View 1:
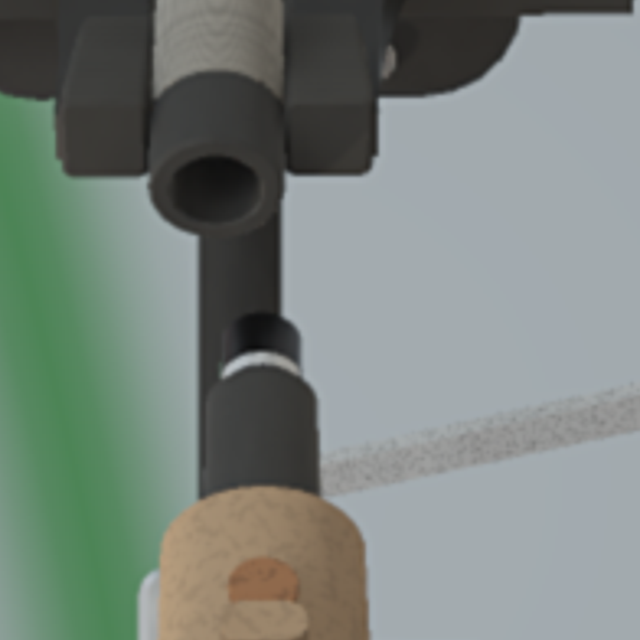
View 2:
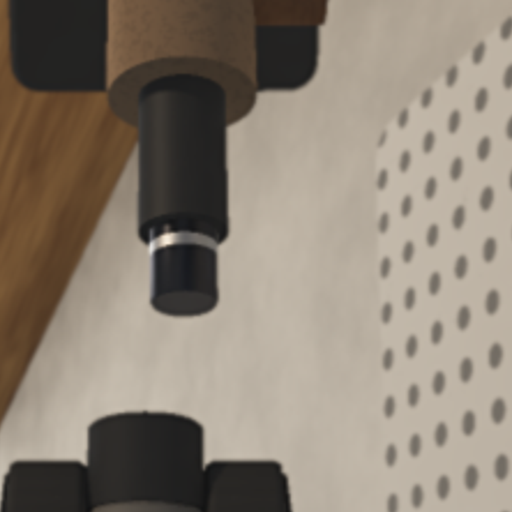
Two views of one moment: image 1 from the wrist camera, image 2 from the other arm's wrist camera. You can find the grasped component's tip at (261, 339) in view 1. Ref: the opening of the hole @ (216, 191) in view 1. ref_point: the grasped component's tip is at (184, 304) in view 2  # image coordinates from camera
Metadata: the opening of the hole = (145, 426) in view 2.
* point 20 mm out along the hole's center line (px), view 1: (213, 372)
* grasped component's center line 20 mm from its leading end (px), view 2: (182, 121)
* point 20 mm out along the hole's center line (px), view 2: (145, 237)
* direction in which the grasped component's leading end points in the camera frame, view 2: [0.00, 0.92, -0.39]
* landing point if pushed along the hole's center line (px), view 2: (185, 405)
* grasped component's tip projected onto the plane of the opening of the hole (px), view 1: (261, 253)
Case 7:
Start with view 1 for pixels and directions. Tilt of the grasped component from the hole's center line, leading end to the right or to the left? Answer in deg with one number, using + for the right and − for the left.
0.0
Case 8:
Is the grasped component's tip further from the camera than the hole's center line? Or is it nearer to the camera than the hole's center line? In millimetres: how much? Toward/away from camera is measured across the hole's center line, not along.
further, 7 mm
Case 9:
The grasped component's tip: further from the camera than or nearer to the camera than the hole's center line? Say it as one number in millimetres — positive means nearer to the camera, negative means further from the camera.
-7
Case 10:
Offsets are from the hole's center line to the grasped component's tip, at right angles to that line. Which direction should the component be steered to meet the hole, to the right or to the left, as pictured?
It should be steered to the left.
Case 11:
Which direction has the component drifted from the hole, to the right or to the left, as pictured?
It has drifted to the right.
